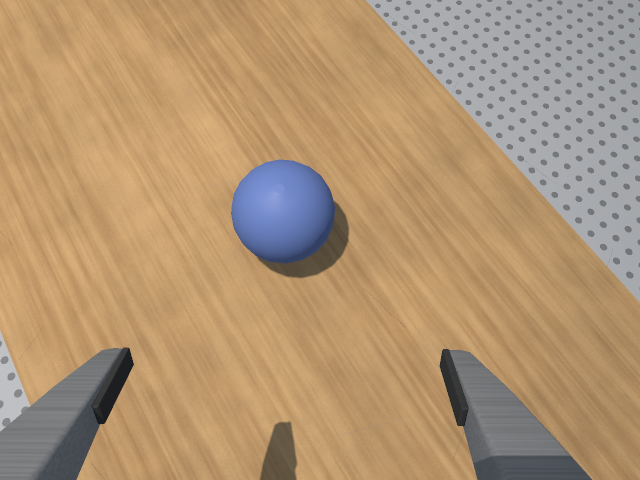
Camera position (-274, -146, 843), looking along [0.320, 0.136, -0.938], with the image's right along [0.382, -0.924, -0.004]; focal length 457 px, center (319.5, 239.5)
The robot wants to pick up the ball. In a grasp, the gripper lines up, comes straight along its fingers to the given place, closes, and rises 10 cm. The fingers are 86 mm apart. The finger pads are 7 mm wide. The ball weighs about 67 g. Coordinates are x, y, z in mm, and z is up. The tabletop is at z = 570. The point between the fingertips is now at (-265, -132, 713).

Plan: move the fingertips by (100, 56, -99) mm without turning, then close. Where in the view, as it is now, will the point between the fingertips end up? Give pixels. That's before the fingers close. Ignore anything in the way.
(280, 169)

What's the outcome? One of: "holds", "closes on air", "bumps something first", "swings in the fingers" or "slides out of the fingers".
slides out of the fingers

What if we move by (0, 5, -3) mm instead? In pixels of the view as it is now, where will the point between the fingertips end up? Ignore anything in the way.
(272, 350)

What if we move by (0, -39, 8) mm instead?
(425, 413)

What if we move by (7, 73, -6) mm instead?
(86, 246)

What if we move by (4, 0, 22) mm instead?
(286, 327)
